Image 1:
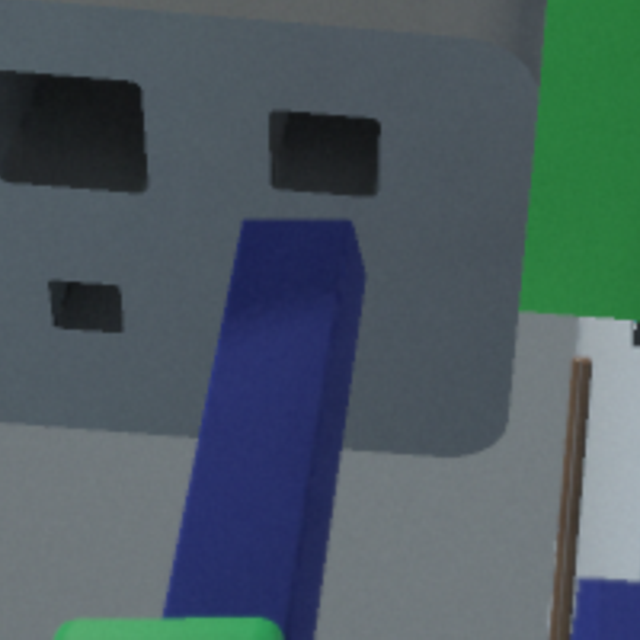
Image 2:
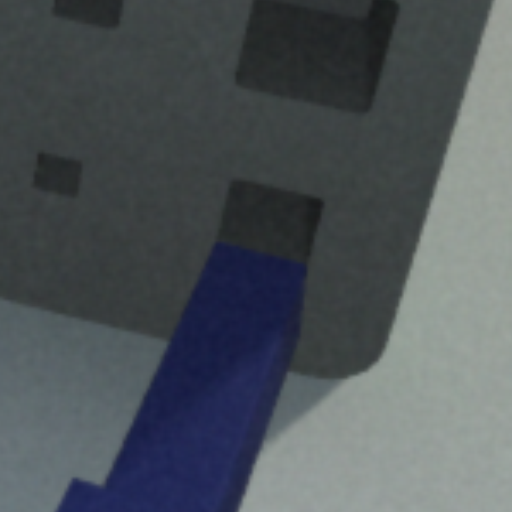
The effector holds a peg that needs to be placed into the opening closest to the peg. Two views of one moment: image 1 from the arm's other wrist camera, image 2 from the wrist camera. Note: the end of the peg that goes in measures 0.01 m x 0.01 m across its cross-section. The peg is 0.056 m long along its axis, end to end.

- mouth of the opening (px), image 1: [324, 154]
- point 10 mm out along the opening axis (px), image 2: [264, 282]
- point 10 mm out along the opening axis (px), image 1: [307, 231]
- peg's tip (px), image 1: [305, 249]
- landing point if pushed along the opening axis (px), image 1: [324, 160]
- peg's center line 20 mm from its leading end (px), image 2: [206, 415]
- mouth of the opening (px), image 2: [268, 225]

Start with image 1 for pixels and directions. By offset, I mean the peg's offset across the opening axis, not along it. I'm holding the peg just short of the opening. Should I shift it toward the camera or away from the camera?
I should shift it toward the camera.

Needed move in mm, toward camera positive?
0.7 mm

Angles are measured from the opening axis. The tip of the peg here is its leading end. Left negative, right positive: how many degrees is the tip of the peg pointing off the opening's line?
-2°

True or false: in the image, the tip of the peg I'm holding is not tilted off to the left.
False
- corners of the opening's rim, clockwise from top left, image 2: [231, 177], [325, 199], [305, 272], [213, 250]
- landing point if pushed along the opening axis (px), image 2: [262, 224]

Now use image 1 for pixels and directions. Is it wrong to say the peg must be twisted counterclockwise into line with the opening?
Yes

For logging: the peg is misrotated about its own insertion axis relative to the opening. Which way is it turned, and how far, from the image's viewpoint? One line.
counterclockwise 7 degrees

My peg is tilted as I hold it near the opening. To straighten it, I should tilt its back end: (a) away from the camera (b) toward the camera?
b
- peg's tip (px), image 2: [257, 290]
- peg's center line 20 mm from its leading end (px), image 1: [269, 456]

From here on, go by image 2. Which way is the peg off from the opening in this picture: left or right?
left
